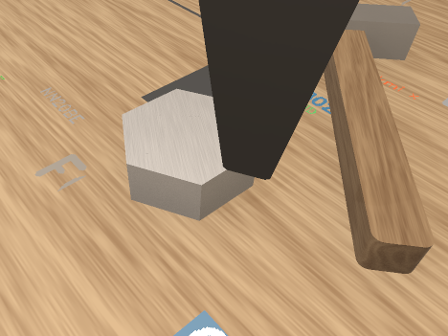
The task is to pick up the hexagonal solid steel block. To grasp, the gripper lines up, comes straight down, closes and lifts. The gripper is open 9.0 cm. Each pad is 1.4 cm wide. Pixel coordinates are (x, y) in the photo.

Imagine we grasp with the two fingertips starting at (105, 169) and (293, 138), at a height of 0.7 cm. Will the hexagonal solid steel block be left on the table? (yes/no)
no
